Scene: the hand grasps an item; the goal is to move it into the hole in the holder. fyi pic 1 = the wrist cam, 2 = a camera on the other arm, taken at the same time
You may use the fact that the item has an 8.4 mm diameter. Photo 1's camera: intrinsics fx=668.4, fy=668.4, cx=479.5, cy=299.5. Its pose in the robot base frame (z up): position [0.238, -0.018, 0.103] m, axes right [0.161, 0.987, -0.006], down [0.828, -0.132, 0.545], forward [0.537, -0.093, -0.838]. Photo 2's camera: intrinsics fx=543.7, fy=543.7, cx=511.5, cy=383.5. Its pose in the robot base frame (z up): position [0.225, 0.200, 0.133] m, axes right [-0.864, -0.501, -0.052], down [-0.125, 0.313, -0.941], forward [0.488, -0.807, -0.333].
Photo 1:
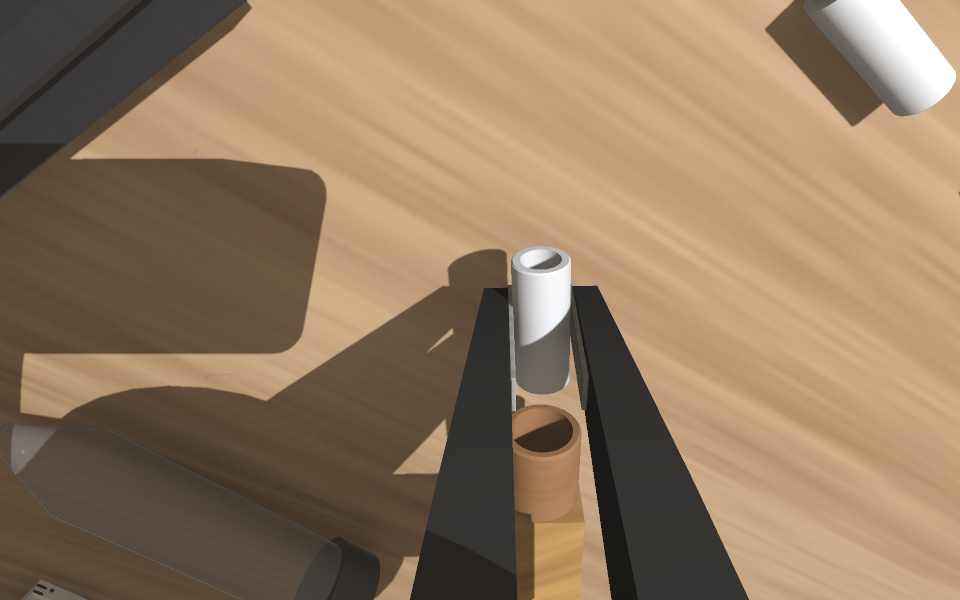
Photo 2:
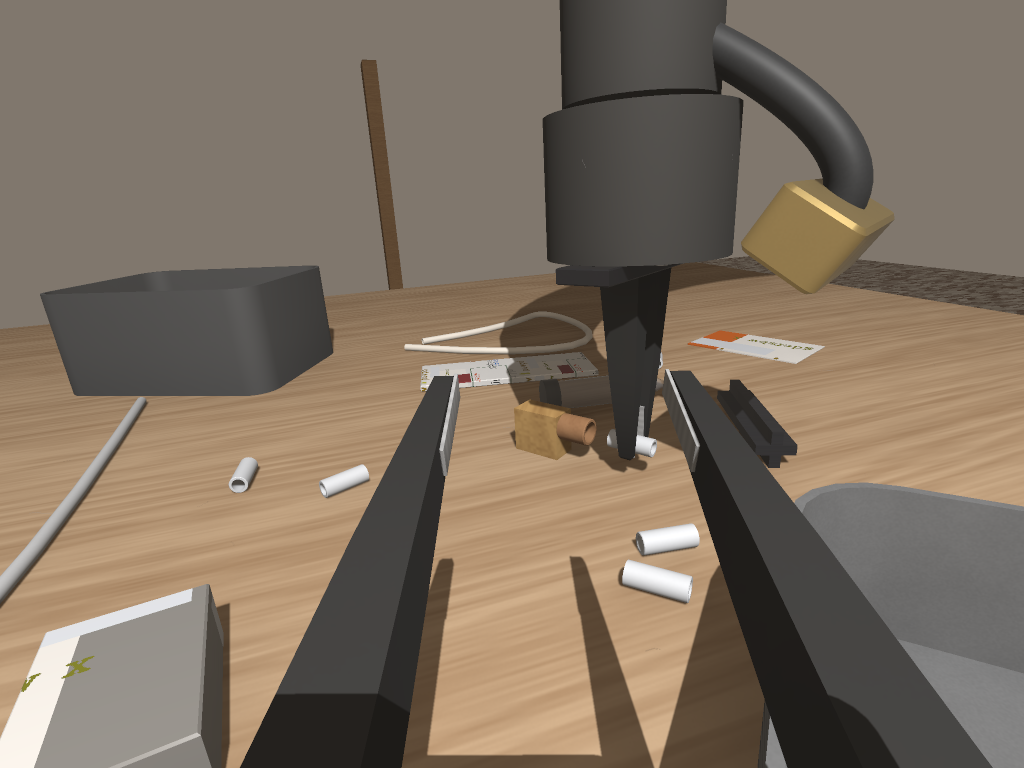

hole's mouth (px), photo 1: (541, 429)
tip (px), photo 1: (542, 377)
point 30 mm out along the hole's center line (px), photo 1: (544, 272)
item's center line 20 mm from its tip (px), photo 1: (540, 264)
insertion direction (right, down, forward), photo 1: [0.04, 0.84, 0.54]
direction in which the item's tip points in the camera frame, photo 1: [0.06, 0.85, 0.53]
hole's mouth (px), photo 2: (590, 432)
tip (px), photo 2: (611, 437)
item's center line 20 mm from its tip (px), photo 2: (652, 448)
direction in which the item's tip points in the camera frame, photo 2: [-0.81, -0.17, 0.56]
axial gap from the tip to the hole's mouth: 11.0 mm
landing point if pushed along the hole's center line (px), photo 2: (590, 432)
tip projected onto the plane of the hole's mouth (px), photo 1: (541, 429)
